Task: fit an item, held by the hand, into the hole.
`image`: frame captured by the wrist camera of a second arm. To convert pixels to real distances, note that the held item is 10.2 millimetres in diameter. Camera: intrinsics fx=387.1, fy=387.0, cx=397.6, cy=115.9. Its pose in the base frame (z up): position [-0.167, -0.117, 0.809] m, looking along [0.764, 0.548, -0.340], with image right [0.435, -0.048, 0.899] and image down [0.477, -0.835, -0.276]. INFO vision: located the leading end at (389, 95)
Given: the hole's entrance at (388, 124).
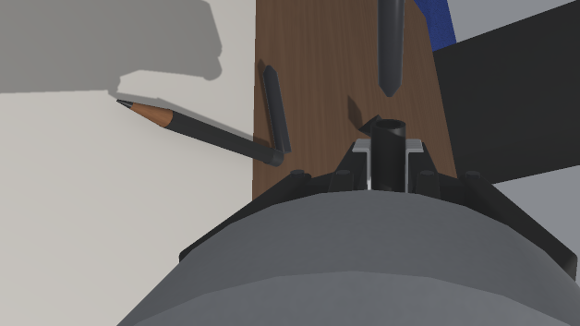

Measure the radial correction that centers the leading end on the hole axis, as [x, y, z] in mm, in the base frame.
[-0.2, 0.1, -0.4]
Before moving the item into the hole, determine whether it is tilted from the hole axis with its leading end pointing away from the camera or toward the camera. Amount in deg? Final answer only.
Away, 18 deg
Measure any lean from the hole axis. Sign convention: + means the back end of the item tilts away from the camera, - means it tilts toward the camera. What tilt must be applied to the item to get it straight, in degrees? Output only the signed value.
+18
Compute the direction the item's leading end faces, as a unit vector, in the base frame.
[0.81, -0.39, -0.44]
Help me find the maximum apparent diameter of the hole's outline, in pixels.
26 px
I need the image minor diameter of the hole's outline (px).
8 px
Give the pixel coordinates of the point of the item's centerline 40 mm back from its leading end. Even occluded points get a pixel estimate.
(391, 2)
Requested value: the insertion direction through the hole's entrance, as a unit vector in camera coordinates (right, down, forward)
[-0.01, 0.96, 0.28]
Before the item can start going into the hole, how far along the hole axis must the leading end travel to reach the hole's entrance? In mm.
13.0 mm
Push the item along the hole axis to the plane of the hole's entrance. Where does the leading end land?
(389, 124)
